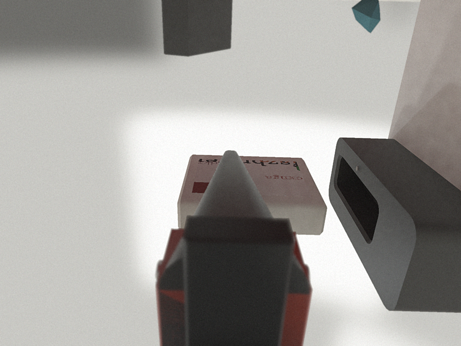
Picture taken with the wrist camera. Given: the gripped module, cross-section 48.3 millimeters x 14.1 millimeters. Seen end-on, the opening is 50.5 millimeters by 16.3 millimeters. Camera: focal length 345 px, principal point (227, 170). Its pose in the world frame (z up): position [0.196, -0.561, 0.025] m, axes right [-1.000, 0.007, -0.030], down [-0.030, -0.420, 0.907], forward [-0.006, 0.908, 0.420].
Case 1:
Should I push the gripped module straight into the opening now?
Yes. It's lined up and straight, so push it straight in.

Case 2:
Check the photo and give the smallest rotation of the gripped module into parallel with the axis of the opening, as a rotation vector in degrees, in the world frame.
[0, 0, 0]

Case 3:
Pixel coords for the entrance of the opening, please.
(352, 193)

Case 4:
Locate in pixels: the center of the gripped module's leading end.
(312, 192)

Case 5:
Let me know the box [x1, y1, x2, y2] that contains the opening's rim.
[333, 155, 378, 244]

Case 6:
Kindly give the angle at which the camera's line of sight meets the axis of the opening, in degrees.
70°

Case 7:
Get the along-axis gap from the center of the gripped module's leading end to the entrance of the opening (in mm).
18 mm

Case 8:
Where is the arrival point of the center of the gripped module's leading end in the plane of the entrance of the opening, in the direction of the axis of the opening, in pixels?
(352, 193)

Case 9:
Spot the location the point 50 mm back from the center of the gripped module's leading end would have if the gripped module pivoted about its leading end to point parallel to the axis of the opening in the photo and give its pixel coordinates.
(199, 188)
